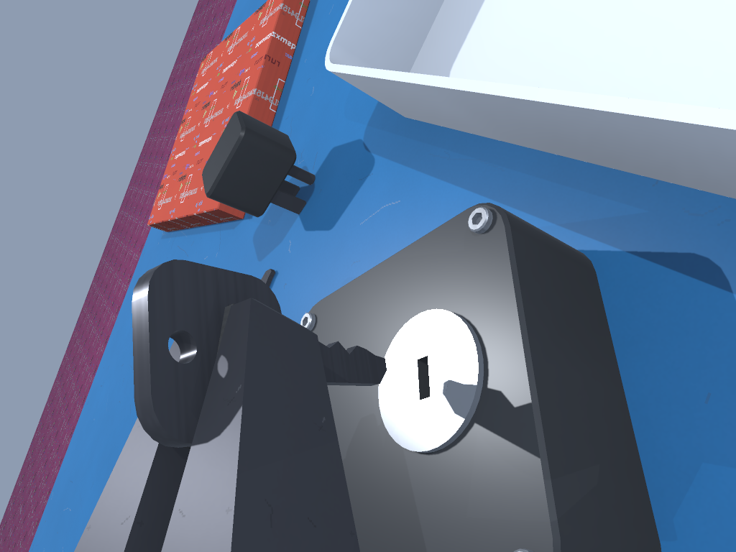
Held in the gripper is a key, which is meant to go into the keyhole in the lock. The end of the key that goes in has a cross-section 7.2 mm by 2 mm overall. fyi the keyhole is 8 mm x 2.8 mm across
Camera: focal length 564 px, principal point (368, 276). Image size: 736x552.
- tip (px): (381, 365)
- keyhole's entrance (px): (423, 377)
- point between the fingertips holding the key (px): (250, 325)
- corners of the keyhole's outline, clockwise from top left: (417, 359), (427, 355), (430, 396), (419, 400)
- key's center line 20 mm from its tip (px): (309, 359)
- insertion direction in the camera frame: [0.78, 0.30, 0.55]
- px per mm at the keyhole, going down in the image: 5.4
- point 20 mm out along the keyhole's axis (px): (337, 354)
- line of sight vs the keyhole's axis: 48°
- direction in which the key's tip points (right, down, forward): [0.57, 0.17, 0.80]
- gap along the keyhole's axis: 0.90 cm
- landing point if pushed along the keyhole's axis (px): (417, 375)

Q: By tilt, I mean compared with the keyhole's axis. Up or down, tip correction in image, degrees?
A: Down 6°

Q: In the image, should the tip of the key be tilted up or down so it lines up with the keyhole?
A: down

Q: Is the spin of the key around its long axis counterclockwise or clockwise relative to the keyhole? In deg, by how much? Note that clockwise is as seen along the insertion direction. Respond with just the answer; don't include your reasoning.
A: 2° clockwise

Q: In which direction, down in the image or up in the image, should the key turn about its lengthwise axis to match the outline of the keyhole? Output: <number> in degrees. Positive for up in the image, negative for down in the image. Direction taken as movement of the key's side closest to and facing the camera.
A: 2

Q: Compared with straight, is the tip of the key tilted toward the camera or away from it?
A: The tip is tilted 19° away from the camera.

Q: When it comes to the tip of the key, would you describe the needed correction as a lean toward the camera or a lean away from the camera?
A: Toward

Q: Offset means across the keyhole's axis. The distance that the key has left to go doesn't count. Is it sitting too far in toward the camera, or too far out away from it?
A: Too far out away from it

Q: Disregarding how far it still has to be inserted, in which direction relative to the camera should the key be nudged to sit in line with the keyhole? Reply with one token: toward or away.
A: toward
